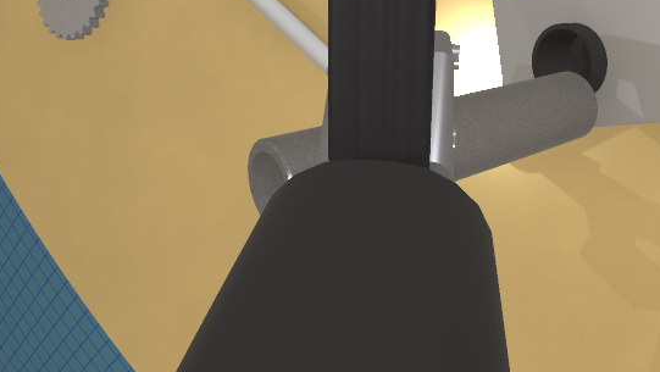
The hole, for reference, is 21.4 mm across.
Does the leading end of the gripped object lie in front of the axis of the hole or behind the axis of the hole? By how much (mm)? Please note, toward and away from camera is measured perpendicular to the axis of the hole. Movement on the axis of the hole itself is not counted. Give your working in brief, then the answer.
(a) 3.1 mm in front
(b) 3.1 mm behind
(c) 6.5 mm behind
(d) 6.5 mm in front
Tip at [569, 105], hole at [562, 63]
Gap along the axis ≈ 3.7 mm
Pushed straight in, it lands at [576, 104]
Its miss has a component of 8.1 px toward the viewer
Scale that way ≈ 2.61 px/mm
Offset = 8.1 / 2.61 = 3.1 mm
Answer: a
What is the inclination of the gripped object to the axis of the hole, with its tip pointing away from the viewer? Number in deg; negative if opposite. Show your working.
If it were straight, the gripped object would be seen about 36° from end-on
It's seen about 39° from end-on
Its rear end leans 39 - 36 = 3° away from the viewer, so its tip points toward the viewer
Answer: -3
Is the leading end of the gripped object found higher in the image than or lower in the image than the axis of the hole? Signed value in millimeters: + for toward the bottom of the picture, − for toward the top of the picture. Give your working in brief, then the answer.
Tip at [569, 105], hole at [562, 63]
Gap along the axis ≈ 3.7 mm
Pushed straight in, it lands at [576, 104]
Its miss has a component of 42.6 px toward the bottom of the picture
Scale that way ≈ 3.25 px/mm
Offset = 42.6 / 3.25 = 13.1 mm
Answer: 13.1
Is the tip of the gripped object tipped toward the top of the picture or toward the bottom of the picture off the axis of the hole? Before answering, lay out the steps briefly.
Tip at [569, 105]
50 mm back along its center line: [449, 139]
If it were straight, that would be at [451, 127]
The difference has a component of 12.5 px toward the bottom of the picture
At about 3.99 px/mm, that's 12.5 / 3.99 = 3.1 mm
Its rear end leans asin(3.1 / 50) = 4° that way, so its tip points toward the top of the picture
Answer: up
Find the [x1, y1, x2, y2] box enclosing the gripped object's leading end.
[543, 71, 597, 138]
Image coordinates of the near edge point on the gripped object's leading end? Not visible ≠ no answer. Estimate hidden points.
[597, 102]
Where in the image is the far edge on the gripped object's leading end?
[543, 108]
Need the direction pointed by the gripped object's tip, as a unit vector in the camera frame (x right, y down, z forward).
[0.74, -0.13, 0.66]
